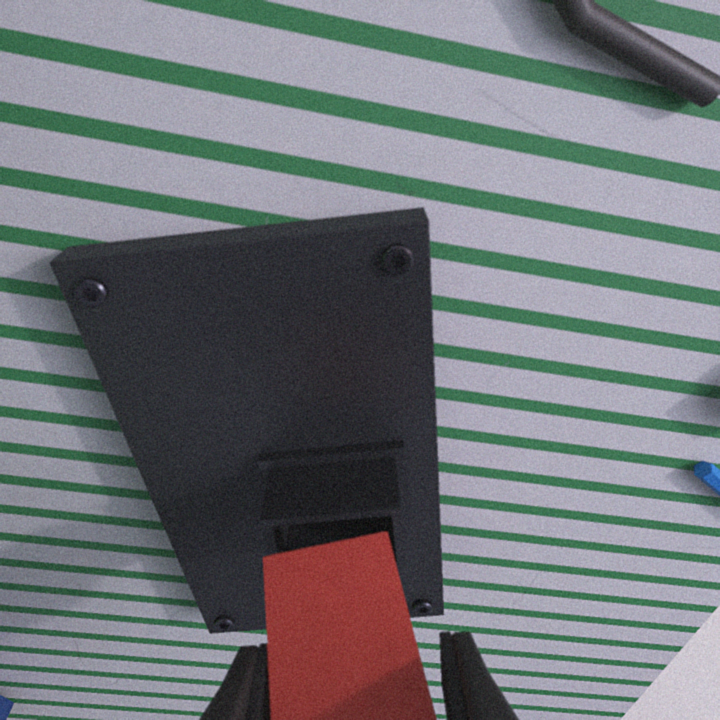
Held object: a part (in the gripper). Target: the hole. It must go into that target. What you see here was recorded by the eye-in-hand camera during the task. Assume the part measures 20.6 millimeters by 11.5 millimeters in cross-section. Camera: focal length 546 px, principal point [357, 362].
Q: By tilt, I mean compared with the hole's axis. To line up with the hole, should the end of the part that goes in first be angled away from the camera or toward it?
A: away

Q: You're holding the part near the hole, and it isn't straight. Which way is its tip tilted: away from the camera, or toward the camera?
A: toward

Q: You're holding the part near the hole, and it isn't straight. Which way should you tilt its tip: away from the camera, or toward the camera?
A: away

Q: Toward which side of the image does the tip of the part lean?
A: Left

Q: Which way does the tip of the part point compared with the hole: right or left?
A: Left

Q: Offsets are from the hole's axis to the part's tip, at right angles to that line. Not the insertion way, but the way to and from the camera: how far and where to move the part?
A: 4.3 mm farther from the camera

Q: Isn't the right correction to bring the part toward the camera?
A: No

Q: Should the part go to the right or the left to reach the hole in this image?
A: The right
